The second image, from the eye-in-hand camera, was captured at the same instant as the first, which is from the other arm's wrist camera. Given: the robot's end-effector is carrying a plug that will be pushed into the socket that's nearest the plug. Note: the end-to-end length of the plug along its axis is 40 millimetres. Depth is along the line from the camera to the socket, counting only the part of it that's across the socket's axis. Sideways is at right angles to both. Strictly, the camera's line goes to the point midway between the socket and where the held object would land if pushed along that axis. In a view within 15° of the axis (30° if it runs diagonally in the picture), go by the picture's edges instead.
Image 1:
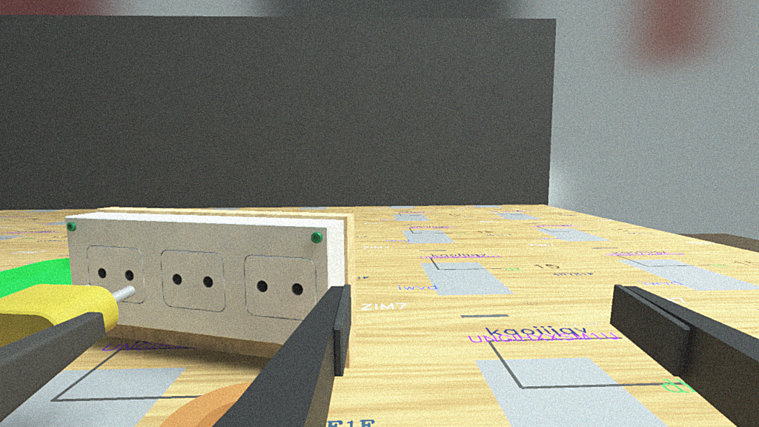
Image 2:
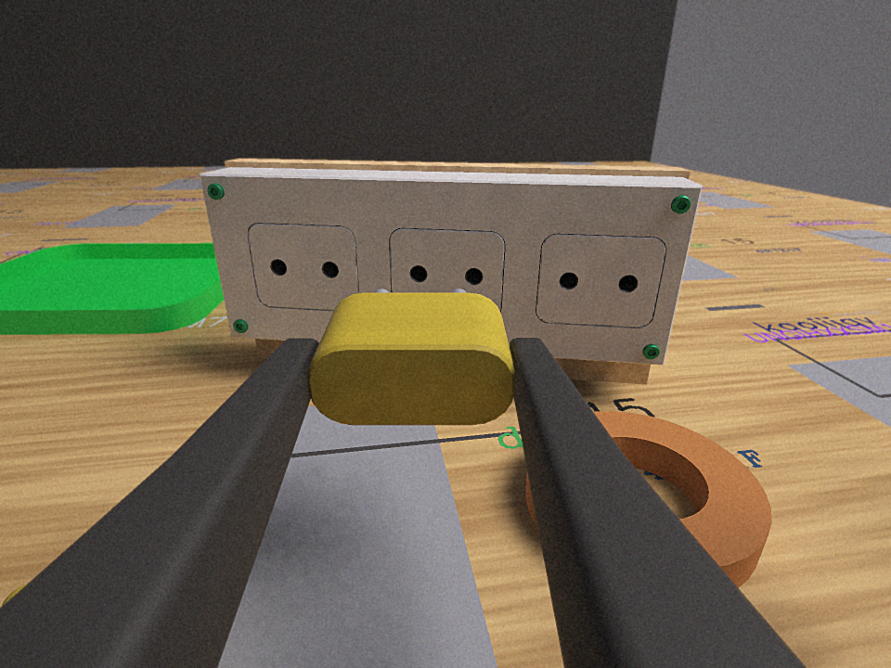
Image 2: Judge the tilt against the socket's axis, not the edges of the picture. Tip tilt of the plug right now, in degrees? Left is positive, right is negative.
+9°
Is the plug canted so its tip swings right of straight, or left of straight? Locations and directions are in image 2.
Left
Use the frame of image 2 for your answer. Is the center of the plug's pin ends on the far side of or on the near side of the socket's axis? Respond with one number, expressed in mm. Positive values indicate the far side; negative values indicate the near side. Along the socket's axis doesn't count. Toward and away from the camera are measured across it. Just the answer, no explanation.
-8.4
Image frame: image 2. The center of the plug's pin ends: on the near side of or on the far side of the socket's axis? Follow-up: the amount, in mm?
8.4 mm to the near side
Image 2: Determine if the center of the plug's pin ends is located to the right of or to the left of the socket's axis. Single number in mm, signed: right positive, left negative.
-4.1
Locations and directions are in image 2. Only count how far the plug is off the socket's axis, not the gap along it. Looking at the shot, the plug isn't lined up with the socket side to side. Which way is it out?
Left
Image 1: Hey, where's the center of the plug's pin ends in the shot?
(110, 289)
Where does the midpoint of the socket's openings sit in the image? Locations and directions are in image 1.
(192, 280)
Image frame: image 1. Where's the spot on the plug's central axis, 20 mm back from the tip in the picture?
(66, 310)
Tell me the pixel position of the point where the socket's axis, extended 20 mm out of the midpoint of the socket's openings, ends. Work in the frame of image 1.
(162, 292)
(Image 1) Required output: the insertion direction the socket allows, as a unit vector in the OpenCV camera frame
[0.26, -0.12, 0.96]
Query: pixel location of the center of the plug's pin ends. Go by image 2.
(420, 296)
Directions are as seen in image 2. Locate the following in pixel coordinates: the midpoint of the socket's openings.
(446, 275)
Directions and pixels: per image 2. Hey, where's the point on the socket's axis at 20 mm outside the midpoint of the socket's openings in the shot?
(437, 295)
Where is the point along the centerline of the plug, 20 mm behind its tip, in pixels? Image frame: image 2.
(416, 334)
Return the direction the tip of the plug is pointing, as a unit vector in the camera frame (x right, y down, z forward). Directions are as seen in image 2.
[0.00, -0.48, 0.88]
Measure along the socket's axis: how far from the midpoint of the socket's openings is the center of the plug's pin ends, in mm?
46.0 mm
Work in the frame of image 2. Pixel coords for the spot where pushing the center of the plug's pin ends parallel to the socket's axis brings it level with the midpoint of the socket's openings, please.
(445, 248)
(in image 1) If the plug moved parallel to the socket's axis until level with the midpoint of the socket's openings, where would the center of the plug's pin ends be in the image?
(190, 263)
